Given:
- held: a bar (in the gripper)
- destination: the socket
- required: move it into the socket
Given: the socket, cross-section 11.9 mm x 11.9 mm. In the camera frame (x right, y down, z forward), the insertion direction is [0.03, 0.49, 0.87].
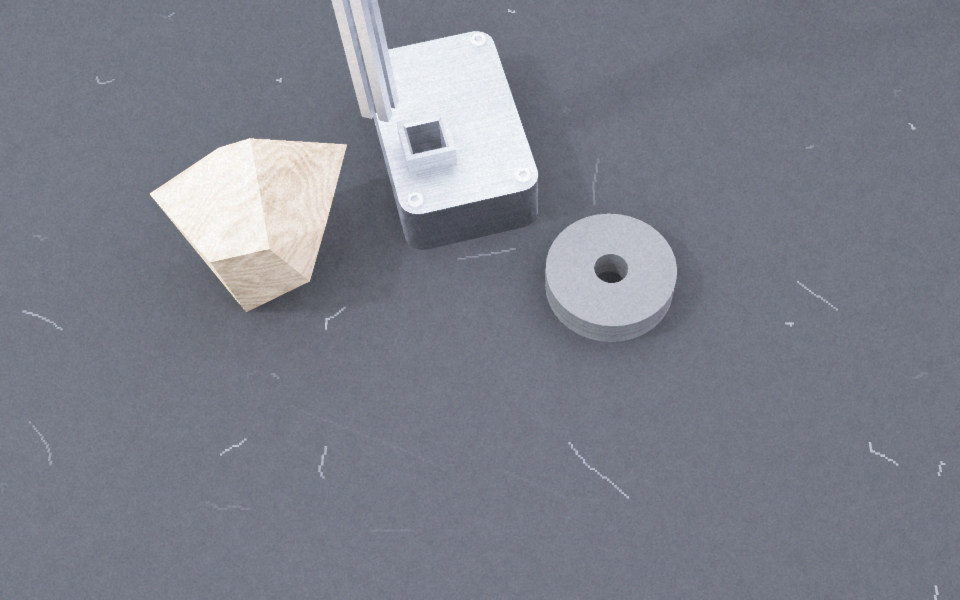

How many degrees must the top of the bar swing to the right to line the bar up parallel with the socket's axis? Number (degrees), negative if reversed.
3

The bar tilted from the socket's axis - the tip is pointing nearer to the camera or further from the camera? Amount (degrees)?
2° nearer

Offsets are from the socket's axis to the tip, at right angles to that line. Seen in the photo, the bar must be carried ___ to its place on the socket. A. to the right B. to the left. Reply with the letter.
A

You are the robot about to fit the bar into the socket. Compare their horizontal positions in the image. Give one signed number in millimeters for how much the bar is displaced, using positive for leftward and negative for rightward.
+14.2 mm

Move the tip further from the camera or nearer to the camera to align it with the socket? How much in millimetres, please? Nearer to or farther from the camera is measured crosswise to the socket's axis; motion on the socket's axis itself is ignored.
8.8 mm nearer

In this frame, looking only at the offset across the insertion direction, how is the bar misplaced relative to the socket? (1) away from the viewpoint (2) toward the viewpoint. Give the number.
1

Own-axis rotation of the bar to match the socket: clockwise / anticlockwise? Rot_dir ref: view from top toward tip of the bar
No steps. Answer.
anticlockwise

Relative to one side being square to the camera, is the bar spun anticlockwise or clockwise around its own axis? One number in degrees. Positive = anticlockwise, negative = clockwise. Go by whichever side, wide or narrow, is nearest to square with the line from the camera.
-32

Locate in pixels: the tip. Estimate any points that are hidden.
[380, 108]

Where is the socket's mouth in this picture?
[425, 135]

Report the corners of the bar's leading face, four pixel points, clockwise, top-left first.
[372, 94], [399, 100], [388, 122], [361, 116]

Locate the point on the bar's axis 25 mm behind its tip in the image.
[368, 59]

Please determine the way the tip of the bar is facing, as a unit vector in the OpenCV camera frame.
[0.08, 0.51, 0.86]

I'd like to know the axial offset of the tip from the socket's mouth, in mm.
6.9

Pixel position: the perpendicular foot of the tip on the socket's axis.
[424, 123]

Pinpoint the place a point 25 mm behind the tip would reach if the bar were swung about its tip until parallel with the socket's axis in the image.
[372, 60]

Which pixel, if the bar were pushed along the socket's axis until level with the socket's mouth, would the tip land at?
[382, 121]
